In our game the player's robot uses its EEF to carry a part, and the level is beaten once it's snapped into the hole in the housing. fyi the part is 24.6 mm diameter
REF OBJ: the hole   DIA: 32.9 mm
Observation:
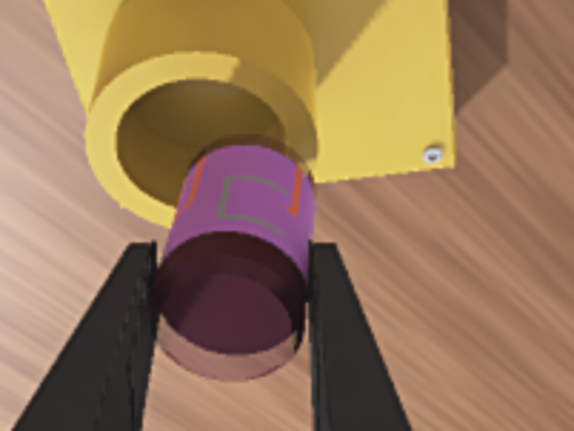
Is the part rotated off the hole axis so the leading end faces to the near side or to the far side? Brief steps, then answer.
If it were straight, the part would be seen about 42° from end-on
It's seen about 31° from end-on
Its tail end leans 42 - 31 = 11° to the near side, so its leading end points to the far side
=> Far side
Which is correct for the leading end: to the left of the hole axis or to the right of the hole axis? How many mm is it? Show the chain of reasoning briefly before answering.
Leading end at (251, 186), hole at (202, 149)
Gap along the axis ≈ 6.6 mm
Pushed straight in, it lands at (251, 163)
Its miss has a component of 50.6 px right
Scale that way ≈ 5.24 px/mm
Offset = 50.6 / 5.24 = 9.7 mm
=> Right, 9.7 mm
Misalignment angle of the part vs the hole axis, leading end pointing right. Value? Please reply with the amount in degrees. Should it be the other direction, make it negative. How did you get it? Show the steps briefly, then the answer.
Leading end at (251, 186)
30 mm back along its center line: (234, 279)
If it were straight, that would be at (248, 306)
The difference has a component of 15.8 px left
At about 6.04 px/mm, that's 15.8 / 6.04 = 2.6 mm
Its tail end leans asin(2.6 / 30) = 5° that way, so its leading end points right
=> 5
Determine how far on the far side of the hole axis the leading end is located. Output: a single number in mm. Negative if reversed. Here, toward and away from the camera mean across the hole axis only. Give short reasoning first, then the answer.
Leading end at (251, 186), hole at (202, 149)
Gap along the axis ≈ 6.6 mm
Pushed straight in, it lands at (251, 163)
Its miss has a component of 11.8 px to the far side
Scale that way ≈ 4.0 px/mm
Offset = 11.8 / 4.0 = 3.0 mm
=> 3.0
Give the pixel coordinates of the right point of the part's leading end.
(305, 192)
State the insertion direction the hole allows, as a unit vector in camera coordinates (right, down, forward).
[0.00, -0.70, 0.71]
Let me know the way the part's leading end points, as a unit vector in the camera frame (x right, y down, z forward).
[0.07, -0.54, 0.84]
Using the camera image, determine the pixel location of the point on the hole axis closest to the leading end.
(200, 172)
